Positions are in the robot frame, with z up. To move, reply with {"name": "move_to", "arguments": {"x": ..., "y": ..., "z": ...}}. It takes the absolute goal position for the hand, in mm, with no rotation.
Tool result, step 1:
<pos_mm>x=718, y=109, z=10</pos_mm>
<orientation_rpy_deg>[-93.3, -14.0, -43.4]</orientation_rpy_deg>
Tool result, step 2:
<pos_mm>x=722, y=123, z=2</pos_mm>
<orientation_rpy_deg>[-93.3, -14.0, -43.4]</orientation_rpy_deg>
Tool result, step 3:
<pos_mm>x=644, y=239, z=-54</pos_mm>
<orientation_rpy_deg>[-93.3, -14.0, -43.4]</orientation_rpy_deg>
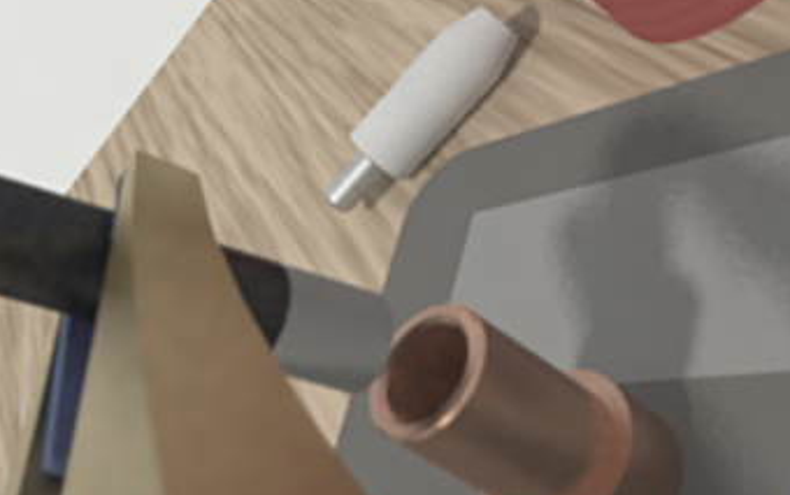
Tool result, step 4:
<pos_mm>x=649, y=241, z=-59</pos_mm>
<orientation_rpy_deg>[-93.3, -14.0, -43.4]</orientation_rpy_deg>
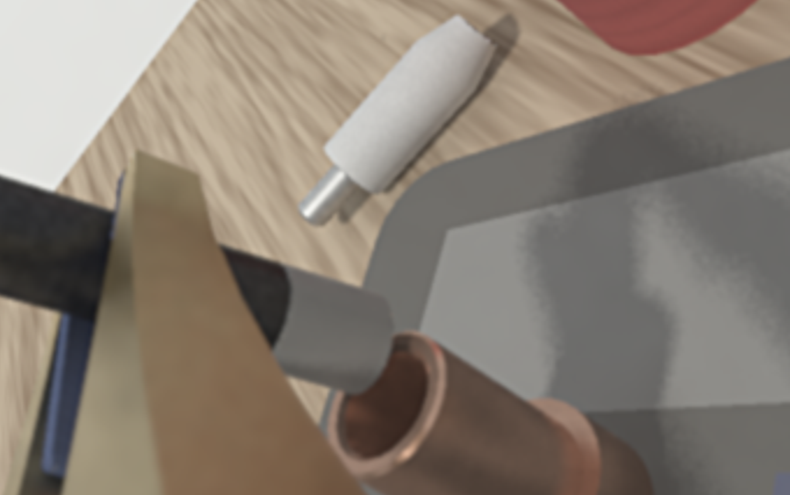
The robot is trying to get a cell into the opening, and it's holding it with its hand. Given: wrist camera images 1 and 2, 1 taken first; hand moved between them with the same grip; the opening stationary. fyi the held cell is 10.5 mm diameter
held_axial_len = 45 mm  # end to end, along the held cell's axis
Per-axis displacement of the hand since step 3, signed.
x=5, y=2, z=-5

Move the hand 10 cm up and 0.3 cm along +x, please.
{"name": "move_to", "arguments": {"x": 652, "y": 241, "z": 41}}

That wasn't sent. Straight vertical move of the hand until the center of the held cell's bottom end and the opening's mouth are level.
{"name": "move_to", "arguments": {"x": 649, "y": 241, "z": -60}}
